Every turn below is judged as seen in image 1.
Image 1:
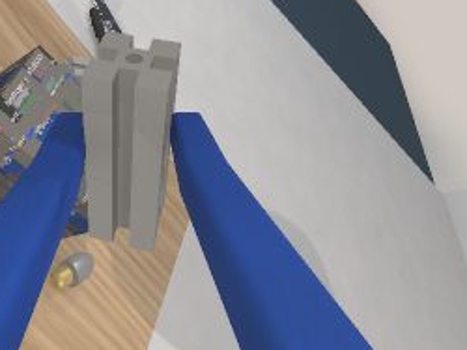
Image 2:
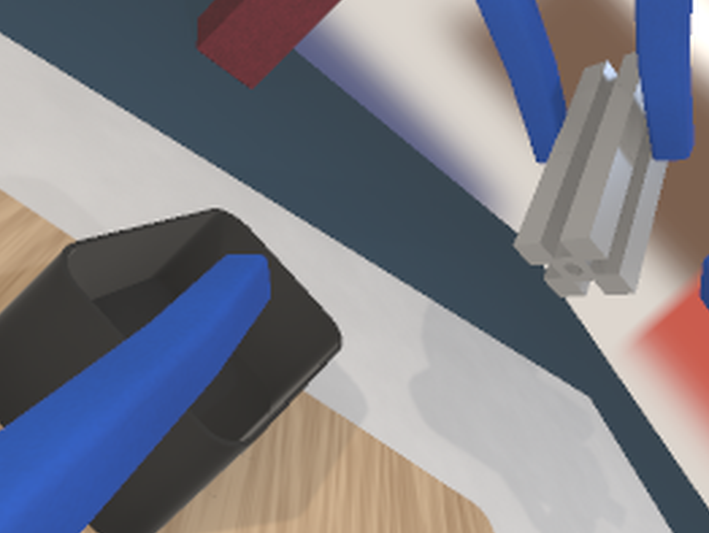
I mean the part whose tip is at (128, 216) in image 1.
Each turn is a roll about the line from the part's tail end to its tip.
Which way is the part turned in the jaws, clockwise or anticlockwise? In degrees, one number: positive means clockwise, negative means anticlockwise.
14
